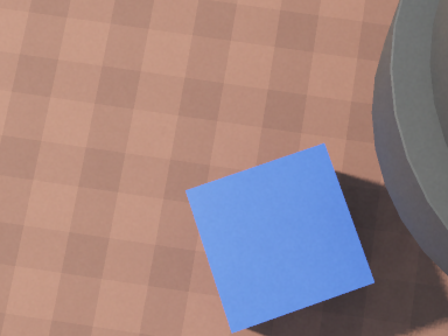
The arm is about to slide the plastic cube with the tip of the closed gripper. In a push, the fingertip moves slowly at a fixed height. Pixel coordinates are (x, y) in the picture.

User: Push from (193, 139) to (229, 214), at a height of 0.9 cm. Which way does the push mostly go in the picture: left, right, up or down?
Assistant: down

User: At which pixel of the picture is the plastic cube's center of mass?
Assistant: (280, 241)

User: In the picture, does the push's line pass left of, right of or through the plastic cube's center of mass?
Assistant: Left of it

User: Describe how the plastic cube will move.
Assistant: It slides, and turns counterclockwise by about 10° (seen from above).
